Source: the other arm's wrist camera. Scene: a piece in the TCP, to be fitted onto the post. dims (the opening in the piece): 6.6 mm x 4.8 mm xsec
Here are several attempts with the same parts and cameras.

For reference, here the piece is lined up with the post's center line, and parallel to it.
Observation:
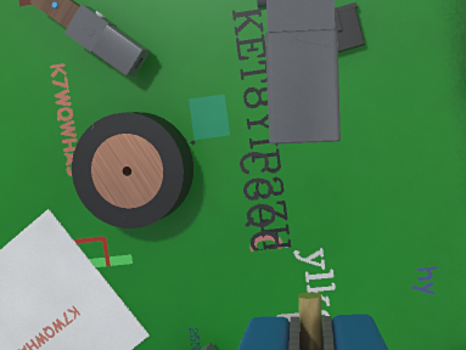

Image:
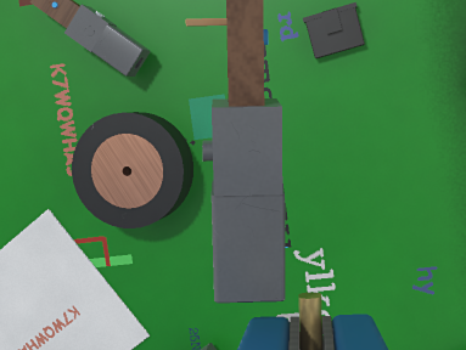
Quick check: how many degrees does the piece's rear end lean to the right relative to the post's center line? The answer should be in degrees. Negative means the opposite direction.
1.7

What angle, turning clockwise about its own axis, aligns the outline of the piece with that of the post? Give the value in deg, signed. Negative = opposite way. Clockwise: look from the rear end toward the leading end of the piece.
5.3

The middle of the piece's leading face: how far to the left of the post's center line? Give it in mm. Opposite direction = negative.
12

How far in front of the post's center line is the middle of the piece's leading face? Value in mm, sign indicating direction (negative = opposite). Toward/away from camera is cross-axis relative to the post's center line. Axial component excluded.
4
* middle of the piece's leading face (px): (248, 290)
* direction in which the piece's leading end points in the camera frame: [0.01, 0.97, 0.25]
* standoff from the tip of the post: 2 mm

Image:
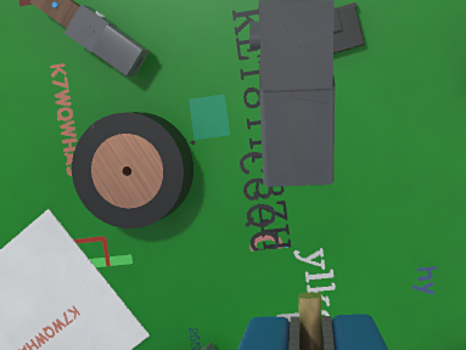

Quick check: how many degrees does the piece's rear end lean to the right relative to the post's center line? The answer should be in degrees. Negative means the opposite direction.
1.0

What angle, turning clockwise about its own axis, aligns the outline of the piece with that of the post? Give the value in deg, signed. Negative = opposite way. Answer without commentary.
1.8

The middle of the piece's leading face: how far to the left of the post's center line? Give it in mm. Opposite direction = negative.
2

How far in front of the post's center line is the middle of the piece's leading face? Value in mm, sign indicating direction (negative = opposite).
-1
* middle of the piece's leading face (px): (297, 165)
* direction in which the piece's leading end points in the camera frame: [0.04, 0.81, 0.59]
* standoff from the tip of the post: 25 mm

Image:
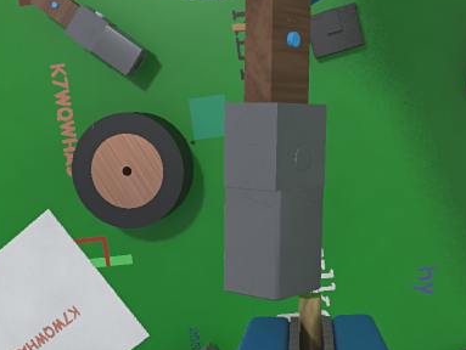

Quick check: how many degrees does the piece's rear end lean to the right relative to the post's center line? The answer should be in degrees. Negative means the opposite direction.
3.4

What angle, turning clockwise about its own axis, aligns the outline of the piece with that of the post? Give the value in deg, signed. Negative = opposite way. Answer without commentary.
-35.2

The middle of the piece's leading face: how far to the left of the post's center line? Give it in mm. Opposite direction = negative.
7

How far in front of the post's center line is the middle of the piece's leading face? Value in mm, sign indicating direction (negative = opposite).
3
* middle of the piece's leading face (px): (272, 290)
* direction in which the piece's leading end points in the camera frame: [-0.02, 0.99, 0.14]
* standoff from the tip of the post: 2 mm

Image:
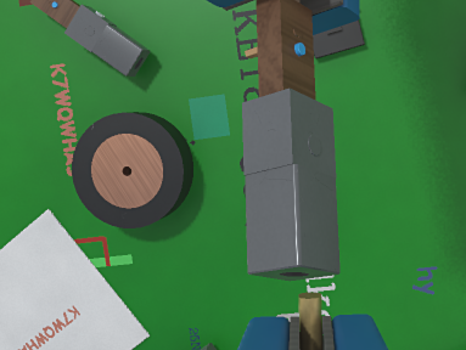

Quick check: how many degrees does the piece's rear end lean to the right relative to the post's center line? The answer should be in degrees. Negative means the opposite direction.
-0.3

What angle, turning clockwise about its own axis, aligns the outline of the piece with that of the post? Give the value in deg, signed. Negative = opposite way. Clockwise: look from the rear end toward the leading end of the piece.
-34.1

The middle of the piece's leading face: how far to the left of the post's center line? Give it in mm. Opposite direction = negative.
3

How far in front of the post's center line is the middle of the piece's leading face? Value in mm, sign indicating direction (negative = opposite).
-3
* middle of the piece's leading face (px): (294, 274)
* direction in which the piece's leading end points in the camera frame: [0.03, 0.98, -0.20]
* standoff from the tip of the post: 4 mm

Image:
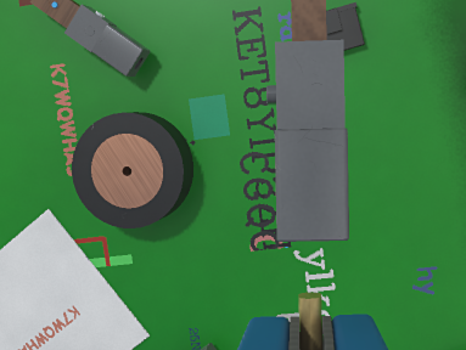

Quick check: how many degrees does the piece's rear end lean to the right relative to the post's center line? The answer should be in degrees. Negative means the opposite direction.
0.8

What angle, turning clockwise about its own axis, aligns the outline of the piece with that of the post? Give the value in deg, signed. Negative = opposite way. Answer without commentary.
-0.3

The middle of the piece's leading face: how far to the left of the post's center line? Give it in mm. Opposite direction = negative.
-1

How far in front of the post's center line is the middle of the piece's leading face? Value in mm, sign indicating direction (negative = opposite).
4
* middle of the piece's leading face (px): (312, 238)
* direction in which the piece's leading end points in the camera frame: [0.02, 1.00, 0.07]
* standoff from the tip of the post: 12 mm
